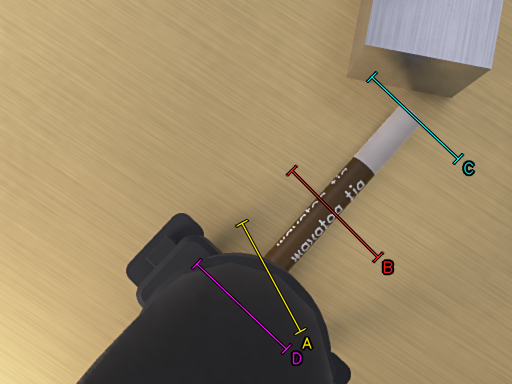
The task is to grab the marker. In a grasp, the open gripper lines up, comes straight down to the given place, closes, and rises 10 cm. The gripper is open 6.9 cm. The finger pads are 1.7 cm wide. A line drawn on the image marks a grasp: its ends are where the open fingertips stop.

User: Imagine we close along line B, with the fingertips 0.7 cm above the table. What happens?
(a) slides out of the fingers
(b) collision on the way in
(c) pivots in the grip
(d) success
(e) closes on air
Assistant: d
